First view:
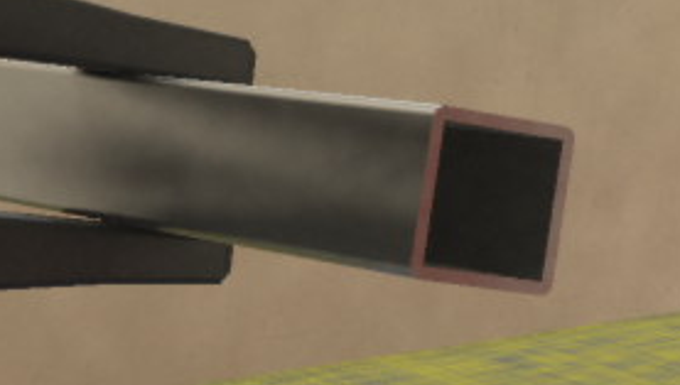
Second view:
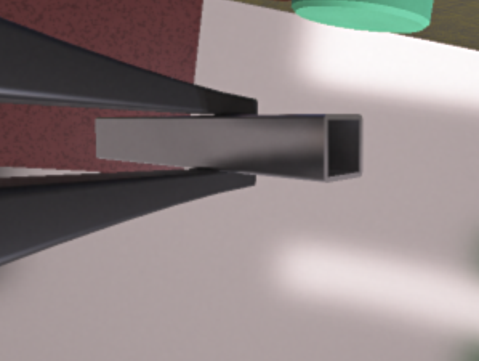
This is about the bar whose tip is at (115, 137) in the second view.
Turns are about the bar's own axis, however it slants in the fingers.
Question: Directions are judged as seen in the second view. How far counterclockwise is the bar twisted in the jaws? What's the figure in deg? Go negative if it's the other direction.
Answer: +2

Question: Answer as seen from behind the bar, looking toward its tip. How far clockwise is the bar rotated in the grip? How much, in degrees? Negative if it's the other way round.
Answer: -2

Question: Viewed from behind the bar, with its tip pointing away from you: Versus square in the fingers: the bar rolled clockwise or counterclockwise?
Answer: counterclockwise
